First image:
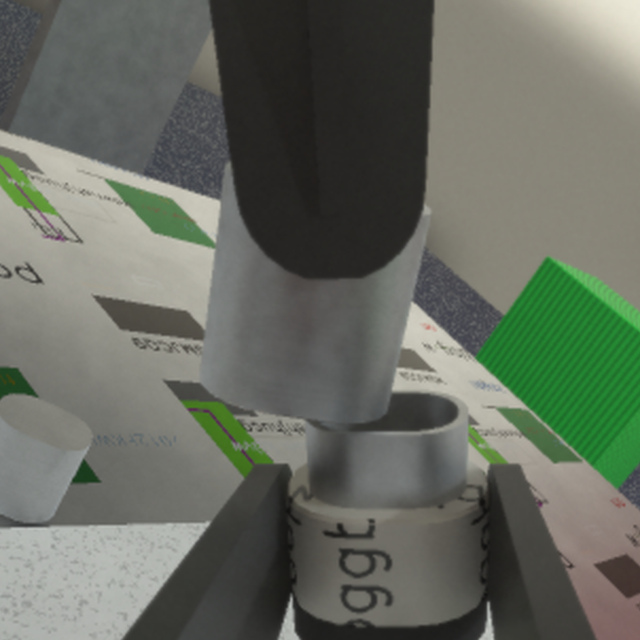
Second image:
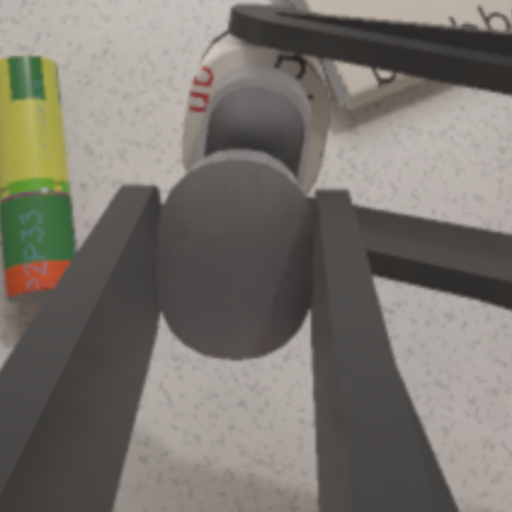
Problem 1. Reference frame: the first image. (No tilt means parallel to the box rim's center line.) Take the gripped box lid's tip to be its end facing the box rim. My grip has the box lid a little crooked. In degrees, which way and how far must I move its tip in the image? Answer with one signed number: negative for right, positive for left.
-13°
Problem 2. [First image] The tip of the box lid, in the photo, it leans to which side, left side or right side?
left
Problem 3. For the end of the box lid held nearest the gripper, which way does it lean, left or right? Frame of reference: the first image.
right
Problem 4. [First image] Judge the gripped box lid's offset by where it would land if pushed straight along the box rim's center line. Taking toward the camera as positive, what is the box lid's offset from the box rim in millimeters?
-1.6 mm
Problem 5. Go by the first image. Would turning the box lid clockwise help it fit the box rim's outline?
Yes.
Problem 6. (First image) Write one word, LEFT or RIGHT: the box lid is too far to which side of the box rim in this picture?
LEFT
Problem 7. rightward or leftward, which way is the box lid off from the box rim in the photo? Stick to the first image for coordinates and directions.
leftward
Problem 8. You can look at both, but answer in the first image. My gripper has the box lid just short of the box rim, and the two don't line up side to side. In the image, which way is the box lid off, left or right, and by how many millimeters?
Left, 13.8 mm
